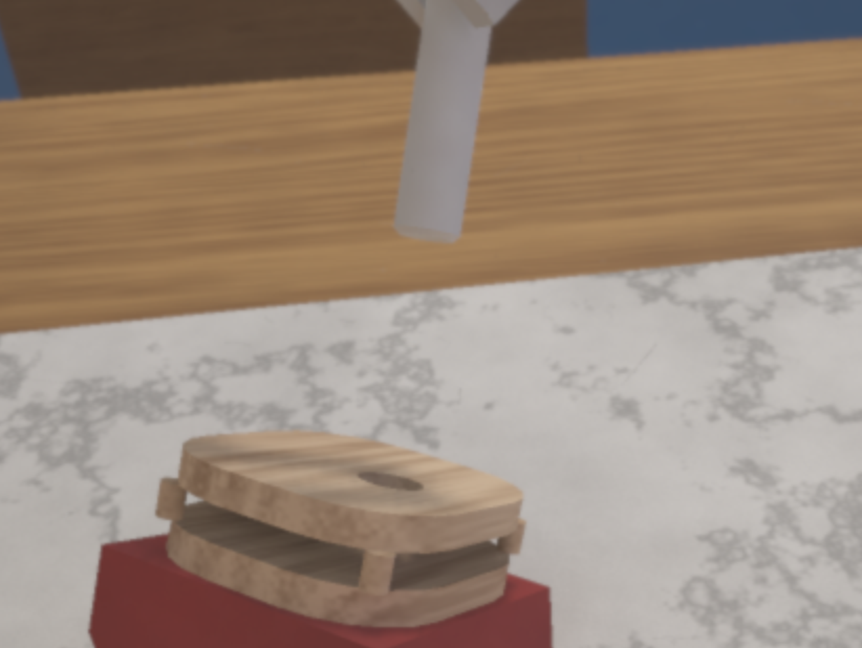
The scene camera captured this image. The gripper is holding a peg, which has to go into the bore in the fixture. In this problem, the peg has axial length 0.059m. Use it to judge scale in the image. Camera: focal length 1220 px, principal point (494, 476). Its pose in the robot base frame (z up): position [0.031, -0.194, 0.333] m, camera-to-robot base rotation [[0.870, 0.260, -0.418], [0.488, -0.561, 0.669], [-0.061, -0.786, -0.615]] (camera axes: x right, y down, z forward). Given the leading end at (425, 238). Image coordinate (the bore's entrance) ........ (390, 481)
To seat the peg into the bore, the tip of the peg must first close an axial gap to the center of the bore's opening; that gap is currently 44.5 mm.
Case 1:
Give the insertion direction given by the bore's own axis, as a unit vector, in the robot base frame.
[0.00, -0.52, -0.86]
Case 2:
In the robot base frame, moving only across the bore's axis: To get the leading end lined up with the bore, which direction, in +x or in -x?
+x
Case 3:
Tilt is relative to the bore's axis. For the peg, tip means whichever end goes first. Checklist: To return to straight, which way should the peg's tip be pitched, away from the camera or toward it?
The tip should be pitched 6° away from the camera.
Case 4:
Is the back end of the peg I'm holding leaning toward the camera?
No.
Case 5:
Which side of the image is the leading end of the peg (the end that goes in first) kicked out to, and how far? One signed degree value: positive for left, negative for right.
-2°
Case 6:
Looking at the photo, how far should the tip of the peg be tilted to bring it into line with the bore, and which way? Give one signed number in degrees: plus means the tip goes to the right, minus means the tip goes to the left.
-2°
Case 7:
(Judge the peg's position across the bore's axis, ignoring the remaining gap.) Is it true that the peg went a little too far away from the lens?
Yes
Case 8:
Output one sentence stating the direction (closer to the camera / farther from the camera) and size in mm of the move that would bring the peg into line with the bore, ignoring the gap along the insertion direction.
Move it 4.7 mm closer to the camera.
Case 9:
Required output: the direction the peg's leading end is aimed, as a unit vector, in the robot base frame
[0.09, -0.57, -0.82]
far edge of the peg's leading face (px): (425, 240)
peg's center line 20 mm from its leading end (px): (442, 126)
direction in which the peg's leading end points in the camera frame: [-0.15, 0.98, 0.09]
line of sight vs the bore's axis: 78 degrees
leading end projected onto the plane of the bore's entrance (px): (380, 474)
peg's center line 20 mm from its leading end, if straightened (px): (447, 126)
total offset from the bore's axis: 5.2 mm
